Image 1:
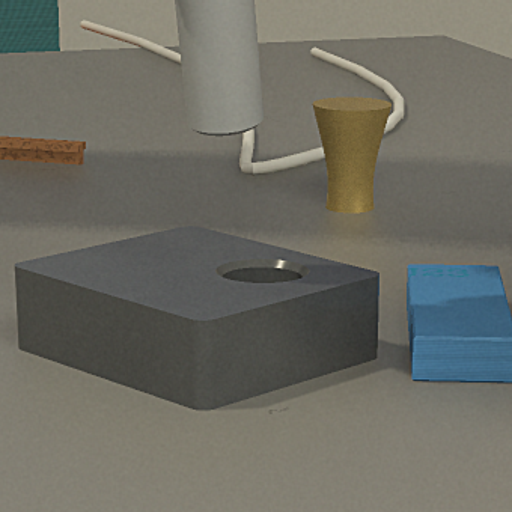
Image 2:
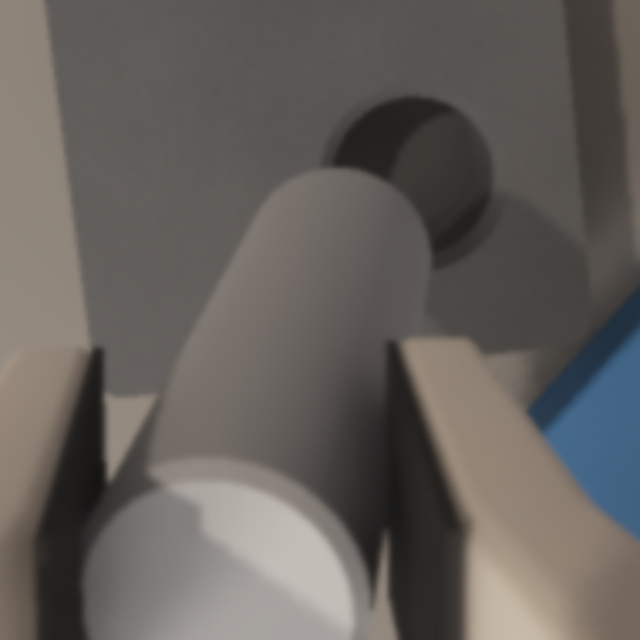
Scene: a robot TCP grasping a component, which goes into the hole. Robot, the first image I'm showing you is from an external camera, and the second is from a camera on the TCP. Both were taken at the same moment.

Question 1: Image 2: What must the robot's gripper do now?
Swing the component's rear end 10° to the right and 5° toward the top of the picture, pivoting on its tip. Move the component 11.3 mm to the right. Then guide it straight in.
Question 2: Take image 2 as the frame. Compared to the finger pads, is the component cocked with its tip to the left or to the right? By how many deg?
10° right
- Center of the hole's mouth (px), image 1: [262, 270]
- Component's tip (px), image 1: [226, 123]
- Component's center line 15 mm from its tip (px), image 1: [220, 60]
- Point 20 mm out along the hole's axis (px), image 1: [262, 188]
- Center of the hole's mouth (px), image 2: [414, 179]
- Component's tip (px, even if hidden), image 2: [339, 254]
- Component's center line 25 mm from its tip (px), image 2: [307, 346]
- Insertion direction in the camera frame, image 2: [-0.02, -0.11, 0.99]
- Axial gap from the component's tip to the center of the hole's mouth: 36.8 mm
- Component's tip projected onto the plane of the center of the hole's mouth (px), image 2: [319, 184]
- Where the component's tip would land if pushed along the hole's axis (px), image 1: [226, 278]
